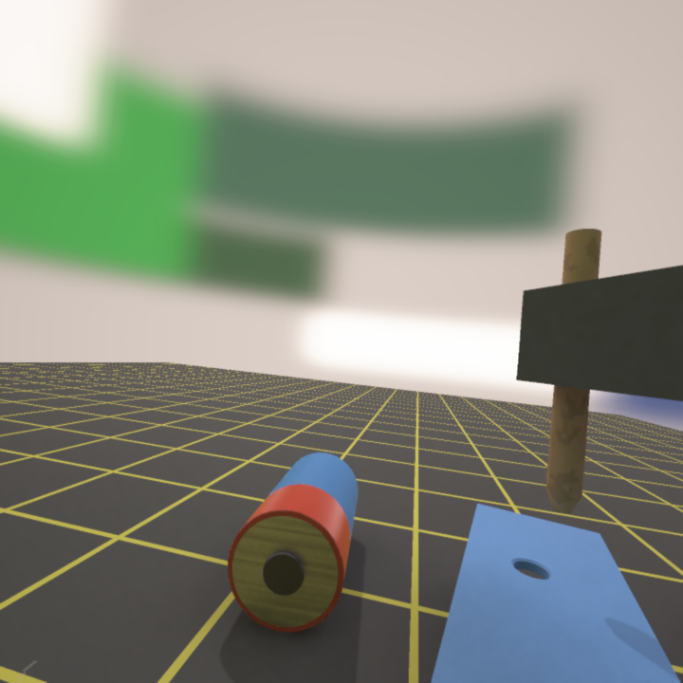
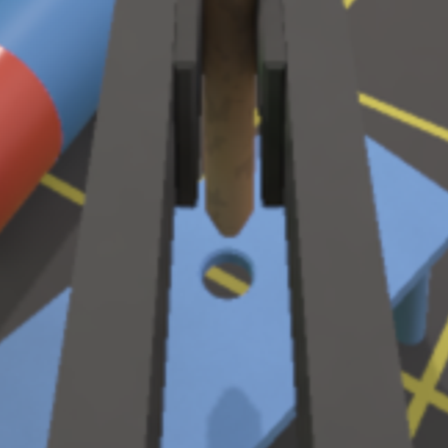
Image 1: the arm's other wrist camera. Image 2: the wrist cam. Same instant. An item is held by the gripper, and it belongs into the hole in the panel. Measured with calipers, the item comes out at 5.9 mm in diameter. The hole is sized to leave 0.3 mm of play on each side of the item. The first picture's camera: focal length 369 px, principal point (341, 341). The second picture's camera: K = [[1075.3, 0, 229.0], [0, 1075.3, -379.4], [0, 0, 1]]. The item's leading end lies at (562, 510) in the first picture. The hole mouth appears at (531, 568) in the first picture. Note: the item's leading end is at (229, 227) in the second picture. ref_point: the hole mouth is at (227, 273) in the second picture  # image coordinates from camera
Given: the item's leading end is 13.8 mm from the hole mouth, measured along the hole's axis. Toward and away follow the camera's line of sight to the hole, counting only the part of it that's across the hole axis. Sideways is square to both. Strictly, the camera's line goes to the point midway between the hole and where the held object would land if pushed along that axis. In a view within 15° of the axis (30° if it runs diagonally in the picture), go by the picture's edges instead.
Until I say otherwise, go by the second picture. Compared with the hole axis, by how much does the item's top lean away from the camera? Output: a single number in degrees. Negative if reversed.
0.0
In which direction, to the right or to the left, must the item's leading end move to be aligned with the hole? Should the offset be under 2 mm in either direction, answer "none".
none
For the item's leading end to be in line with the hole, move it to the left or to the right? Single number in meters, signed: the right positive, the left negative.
-0.0003
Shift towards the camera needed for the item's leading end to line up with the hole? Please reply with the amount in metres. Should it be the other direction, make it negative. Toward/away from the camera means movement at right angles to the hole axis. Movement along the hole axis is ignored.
-0.0054
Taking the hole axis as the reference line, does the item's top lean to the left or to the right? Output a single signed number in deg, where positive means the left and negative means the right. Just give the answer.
0.0
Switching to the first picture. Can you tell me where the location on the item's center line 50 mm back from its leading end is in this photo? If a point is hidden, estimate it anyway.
(582, 250)
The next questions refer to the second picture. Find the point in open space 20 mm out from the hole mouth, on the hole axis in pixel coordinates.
(227, 150)
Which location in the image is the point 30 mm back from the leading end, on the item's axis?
(229, 18)
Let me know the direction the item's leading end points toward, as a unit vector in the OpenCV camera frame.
[0.00, 0.94, 0.33]
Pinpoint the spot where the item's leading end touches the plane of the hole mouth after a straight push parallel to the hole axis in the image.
(229, 313)
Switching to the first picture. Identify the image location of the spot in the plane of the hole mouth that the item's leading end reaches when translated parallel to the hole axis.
(556, 584)
